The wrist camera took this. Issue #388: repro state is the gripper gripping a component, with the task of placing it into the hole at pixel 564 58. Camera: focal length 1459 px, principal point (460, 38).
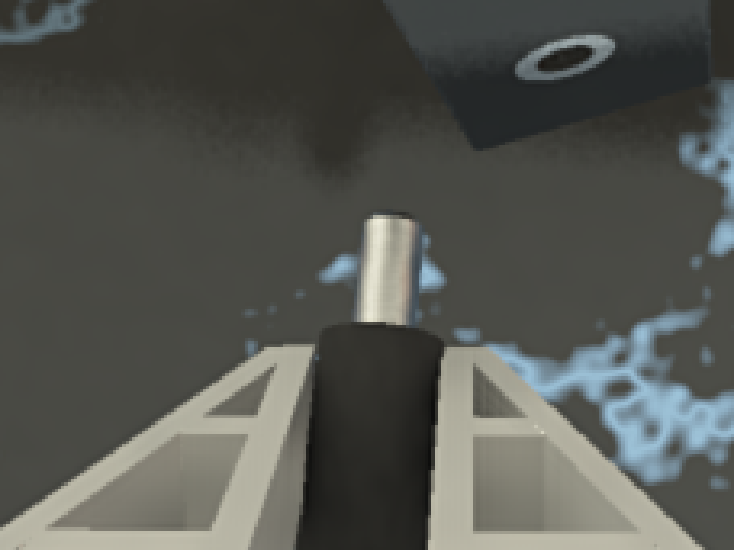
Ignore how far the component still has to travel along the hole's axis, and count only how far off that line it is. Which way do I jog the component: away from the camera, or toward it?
away
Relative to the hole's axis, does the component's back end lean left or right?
Left
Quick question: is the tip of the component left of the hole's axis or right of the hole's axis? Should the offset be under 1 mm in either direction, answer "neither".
Left
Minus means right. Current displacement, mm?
19 mm
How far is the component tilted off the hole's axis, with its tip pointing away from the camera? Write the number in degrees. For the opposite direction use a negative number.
7
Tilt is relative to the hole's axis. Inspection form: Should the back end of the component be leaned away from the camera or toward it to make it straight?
The back end should be leaned 7° away from the camera.
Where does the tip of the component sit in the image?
(394, 219)
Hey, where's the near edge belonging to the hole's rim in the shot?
(563, 47)
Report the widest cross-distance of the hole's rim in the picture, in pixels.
61 px
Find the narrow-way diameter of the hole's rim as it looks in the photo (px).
21 px
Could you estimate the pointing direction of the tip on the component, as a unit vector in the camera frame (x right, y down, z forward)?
[0.07, -0.88, 0.47]
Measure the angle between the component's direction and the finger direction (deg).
49°
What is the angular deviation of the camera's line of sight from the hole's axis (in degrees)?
69°
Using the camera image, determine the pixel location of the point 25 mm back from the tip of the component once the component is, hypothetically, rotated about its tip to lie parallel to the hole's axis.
(462, 506)
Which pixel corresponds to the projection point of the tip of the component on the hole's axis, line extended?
(602, 184)
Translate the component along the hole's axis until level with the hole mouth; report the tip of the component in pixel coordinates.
(362, 85)
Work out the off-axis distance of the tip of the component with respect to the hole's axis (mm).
20 mm
